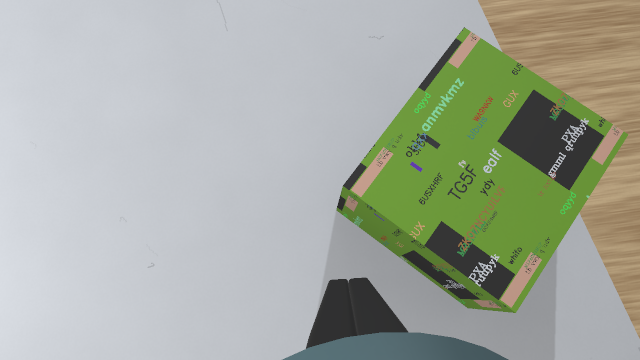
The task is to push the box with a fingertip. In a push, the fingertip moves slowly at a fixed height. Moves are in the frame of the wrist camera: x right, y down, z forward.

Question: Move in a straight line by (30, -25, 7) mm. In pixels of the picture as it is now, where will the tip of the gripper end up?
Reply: (446, 199)

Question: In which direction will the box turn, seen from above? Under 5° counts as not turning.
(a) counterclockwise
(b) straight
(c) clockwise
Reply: b

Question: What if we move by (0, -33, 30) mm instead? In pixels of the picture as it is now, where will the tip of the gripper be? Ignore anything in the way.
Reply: (343, 176)

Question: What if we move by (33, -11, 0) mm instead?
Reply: (463, 250)
